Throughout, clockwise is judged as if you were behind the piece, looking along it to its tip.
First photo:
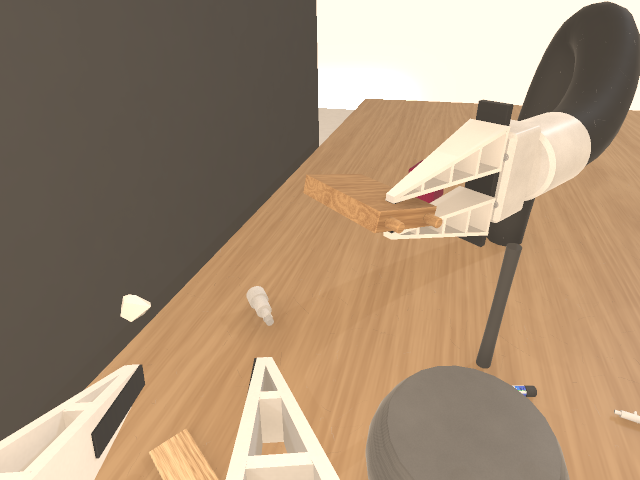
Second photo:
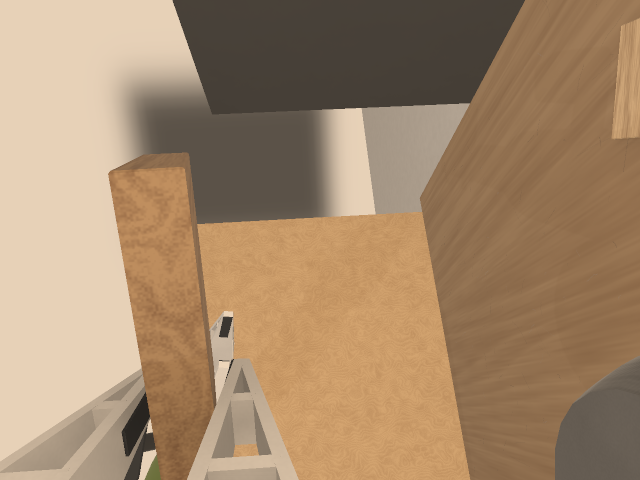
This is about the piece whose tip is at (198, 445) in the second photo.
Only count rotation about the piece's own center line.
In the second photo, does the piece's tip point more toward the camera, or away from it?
Away

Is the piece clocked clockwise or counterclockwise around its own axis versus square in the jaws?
Counterclockwise
